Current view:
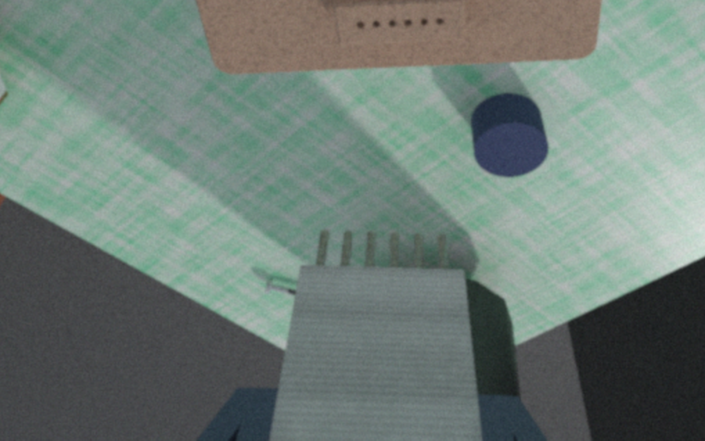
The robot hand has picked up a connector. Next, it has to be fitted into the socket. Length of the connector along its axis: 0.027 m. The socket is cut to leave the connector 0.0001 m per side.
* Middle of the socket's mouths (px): (399, 23)
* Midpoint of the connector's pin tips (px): (383, 234)
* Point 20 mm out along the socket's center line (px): (397, 105)
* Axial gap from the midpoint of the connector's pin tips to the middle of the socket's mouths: 0.0413 m
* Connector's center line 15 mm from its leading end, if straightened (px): (376, 369)
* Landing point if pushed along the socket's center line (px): (393, 25)
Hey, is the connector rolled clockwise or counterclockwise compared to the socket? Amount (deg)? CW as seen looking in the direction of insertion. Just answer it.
6 degrees clockwise
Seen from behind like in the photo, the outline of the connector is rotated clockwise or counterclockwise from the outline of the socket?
clockwise
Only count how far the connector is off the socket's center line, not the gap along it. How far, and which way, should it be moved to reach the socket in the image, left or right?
1.0 mm right
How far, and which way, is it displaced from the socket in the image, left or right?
1.0 mm left
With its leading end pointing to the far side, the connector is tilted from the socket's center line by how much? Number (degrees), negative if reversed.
7
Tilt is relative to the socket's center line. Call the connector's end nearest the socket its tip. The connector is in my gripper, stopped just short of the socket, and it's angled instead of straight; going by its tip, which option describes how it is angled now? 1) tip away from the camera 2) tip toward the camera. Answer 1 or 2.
1
